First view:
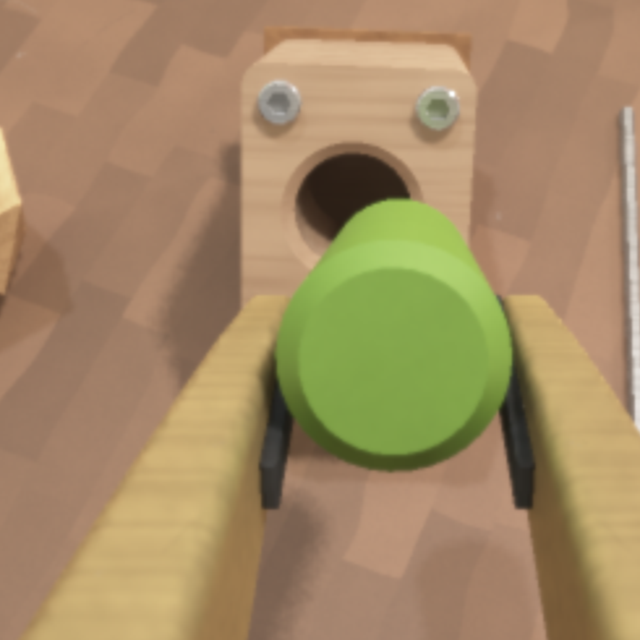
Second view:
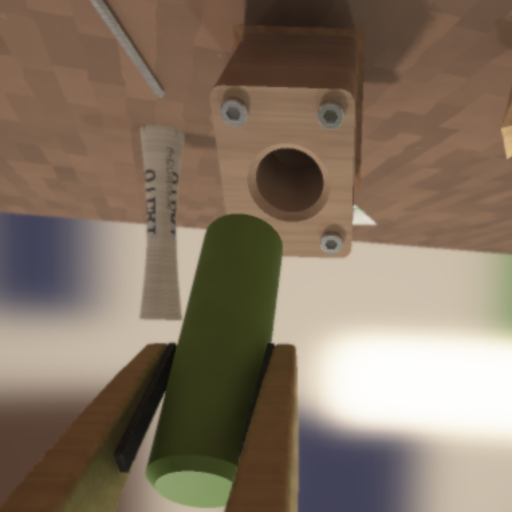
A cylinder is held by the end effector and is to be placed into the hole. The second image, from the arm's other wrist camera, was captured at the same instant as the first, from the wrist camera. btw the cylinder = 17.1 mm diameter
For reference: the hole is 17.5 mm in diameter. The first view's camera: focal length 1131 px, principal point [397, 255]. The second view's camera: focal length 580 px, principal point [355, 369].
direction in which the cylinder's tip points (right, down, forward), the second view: [0.01, -0.80, 0.60]

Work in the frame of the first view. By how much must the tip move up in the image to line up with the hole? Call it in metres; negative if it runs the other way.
0.0004

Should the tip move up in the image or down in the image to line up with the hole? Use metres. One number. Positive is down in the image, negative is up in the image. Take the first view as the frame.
-0.0004

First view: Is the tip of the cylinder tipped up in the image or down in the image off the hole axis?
down
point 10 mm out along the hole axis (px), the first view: [350, 230]
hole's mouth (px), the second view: [289, 184]
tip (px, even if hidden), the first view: [399, 267]
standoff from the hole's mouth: 0.0275 m
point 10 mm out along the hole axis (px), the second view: [284, 203]
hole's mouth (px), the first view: [352, 213]
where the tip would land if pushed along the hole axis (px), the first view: [399, 216]
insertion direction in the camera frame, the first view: [0.00, -0.26, 0.97]
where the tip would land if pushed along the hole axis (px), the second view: [262, 183]
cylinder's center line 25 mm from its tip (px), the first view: [398, 294]
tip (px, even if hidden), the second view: [245, 239]
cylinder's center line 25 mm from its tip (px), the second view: [229, 324]
